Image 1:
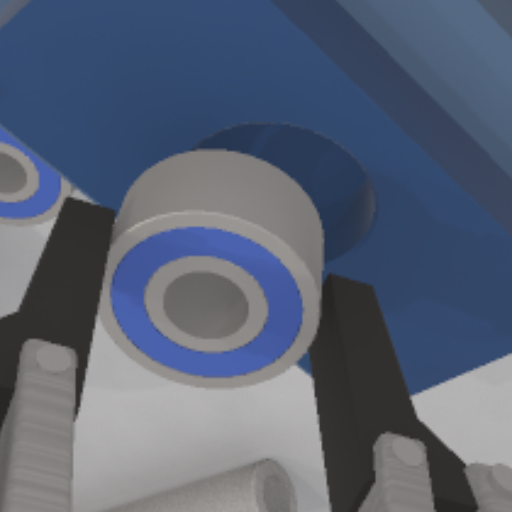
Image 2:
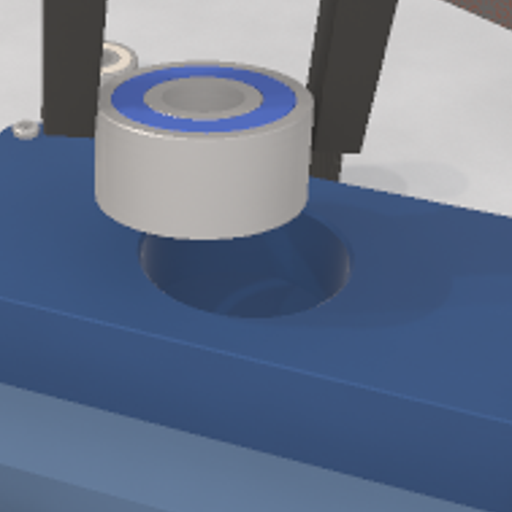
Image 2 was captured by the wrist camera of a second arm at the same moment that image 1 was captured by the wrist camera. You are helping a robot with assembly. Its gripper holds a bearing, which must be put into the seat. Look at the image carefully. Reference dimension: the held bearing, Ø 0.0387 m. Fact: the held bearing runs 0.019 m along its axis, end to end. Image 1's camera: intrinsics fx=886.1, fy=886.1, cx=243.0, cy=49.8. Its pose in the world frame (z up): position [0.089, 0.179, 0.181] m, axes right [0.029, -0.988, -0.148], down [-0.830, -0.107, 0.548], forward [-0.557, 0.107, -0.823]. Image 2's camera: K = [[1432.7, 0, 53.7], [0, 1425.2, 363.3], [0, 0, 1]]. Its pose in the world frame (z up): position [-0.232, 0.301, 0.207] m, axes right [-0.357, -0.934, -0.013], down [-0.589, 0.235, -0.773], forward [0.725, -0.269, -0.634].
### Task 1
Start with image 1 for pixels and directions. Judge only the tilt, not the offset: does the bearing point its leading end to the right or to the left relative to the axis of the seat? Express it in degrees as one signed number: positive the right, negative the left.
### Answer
-1
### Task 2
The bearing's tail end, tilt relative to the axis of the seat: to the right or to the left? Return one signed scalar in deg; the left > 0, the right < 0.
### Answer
-1
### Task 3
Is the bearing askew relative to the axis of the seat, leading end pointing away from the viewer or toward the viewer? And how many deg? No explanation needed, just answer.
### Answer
Away, 8 degrees
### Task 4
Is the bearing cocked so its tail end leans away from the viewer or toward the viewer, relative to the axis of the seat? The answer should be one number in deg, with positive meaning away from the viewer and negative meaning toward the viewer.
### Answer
-8
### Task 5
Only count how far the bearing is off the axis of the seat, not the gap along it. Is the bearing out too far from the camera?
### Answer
No
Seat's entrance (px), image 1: x=275, y=202
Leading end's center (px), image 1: x=220, y=237
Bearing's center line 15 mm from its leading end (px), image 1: x=208, y=291
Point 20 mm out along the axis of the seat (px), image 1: x=262, y=278
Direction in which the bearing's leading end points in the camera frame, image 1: [0.11, -0.44, 0.89]
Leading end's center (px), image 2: x=200, y=192
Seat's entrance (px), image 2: x=245, y=252
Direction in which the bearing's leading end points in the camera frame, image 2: [0.03, 0.85, 0.52]
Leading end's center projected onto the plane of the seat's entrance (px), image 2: x=196, y=254
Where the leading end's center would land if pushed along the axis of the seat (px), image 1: x=231, y=187
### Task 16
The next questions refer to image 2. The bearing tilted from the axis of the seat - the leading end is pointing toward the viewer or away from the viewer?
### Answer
Toward
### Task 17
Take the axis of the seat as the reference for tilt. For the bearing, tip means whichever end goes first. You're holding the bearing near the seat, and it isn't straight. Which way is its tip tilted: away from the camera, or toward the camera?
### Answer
toward
